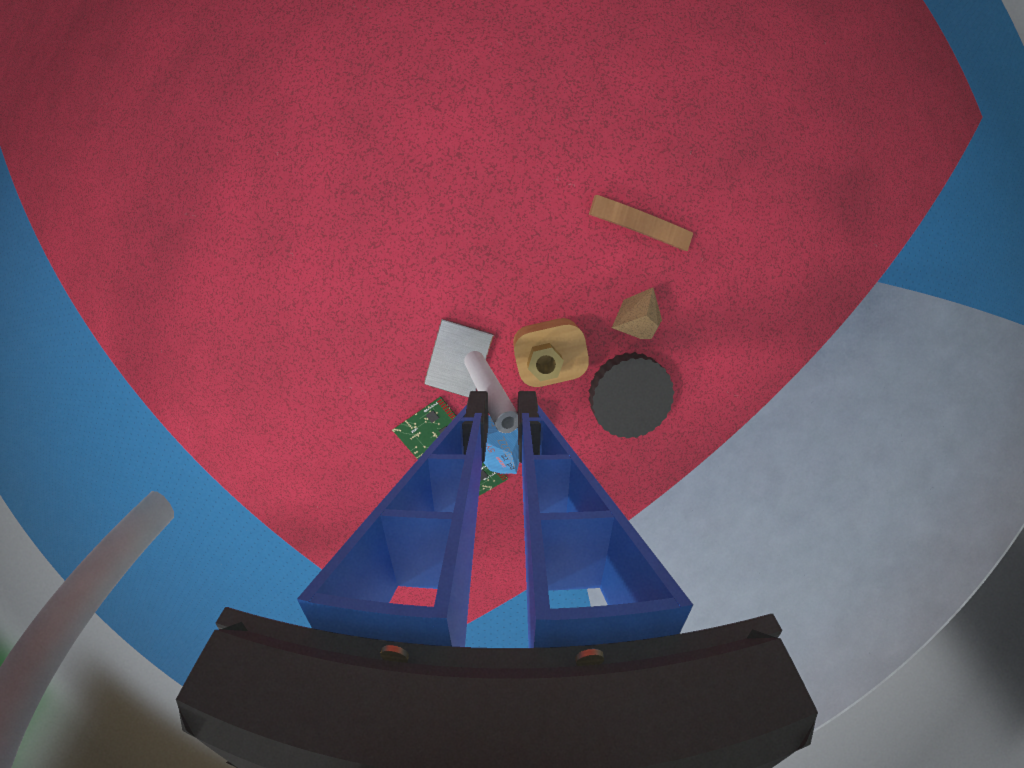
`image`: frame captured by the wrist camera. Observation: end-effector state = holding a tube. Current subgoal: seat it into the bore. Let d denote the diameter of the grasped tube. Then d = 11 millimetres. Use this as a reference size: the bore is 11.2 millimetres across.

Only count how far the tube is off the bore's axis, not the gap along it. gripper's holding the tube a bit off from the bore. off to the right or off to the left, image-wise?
to the left

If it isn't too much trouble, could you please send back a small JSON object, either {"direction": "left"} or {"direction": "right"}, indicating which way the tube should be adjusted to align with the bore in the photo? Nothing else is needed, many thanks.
{"direction": "right"}

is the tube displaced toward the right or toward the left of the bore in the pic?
toward the left

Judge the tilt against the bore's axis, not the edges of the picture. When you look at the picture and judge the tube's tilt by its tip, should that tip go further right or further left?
The tip should go further right.

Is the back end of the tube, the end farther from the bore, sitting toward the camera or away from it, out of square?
Away from it

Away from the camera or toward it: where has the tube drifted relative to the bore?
Toward it

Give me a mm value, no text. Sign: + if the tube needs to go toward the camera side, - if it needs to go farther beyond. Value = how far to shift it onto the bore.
-6.5
